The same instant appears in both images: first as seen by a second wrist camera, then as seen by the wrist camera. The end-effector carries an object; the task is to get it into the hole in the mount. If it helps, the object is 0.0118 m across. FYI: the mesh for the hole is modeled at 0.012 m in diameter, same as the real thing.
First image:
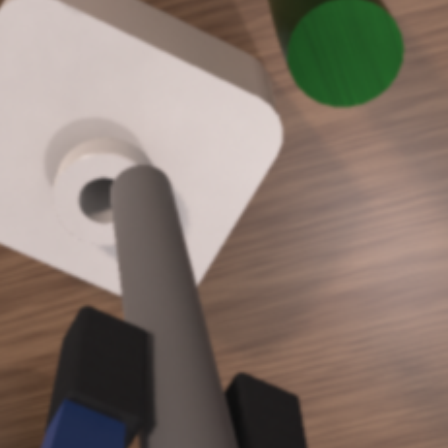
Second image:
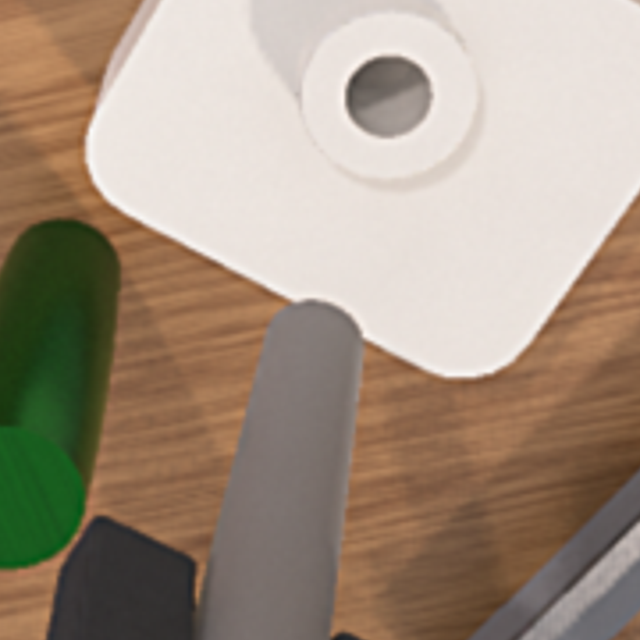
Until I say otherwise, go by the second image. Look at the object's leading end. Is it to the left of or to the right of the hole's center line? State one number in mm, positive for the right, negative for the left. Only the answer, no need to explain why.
-14.4
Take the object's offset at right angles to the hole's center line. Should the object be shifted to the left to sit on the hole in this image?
No
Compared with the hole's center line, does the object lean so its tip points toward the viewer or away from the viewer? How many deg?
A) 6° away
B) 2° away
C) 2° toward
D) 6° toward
B
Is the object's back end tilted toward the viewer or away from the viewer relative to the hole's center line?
toward
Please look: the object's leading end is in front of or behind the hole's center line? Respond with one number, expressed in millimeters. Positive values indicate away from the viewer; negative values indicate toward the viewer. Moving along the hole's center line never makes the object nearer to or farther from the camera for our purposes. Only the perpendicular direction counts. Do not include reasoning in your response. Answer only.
17.3
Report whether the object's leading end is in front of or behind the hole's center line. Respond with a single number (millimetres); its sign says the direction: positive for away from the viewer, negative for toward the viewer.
17.3
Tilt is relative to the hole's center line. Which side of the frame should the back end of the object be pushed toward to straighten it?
Right
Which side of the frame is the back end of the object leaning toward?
Left
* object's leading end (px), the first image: x=141, y=192
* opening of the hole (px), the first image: x=104, y=200
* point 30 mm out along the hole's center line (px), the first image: x=91, y=277
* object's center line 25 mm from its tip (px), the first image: x=155, y=268
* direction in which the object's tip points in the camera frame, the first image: [-0.13, -0.32, 0.94]
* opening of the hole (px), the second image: x=388, y=96
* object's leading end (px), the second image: x=314, y=344
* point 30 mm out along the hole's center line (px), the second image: x=412, y=184
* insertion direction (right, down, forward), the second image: [0.00, -0.32, 0.95]
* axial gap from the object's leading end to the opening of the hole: 32.1 mm
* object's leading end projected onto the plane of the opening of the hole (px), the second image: x=304, y=229
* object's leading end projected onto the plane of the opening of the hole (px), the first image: x=147, y=121
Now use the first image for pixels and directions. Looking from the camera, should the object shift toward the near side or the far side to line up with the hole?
Far side
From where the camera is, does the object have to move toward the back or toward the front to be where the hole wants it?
back
